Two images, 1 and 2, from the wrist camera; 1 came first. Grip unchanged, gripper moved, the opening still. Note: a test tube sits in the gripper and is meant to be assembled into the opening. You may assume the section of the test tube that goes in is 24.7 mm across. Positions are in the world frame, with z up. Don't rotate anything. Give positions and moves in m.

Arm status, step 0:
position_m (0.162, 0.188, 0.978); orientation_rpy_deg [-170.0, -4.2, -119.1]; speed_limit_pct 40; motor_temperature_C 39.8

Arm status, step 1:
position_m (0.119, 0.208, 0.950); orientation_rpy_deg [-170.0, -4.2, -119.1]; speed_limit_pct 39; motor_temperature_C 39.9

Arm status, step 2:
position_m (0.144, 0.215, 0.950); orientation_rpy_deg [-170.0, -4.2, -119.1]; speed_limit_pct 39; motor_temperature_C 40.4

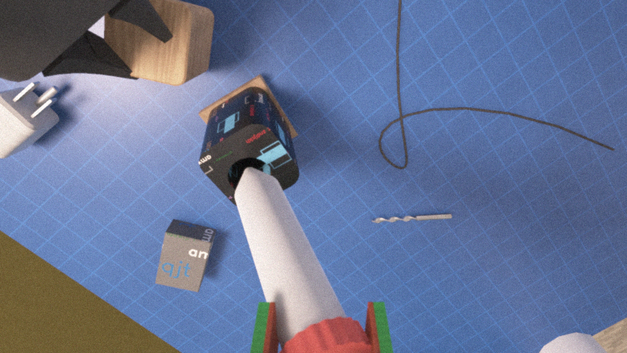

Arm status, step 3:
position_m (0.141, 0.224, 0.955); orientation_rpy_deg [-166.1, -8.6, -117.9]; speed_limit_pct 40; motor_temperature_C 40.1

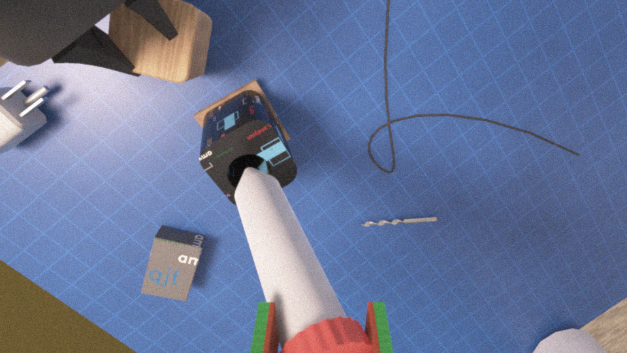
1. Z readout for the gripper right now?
0.955
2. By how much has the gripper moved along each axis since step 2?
(-0.003, 0.009, 0.005)
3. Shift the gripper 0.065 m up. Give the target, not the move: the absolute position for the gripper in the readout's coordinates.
(0.141, 0.224, 1.020)
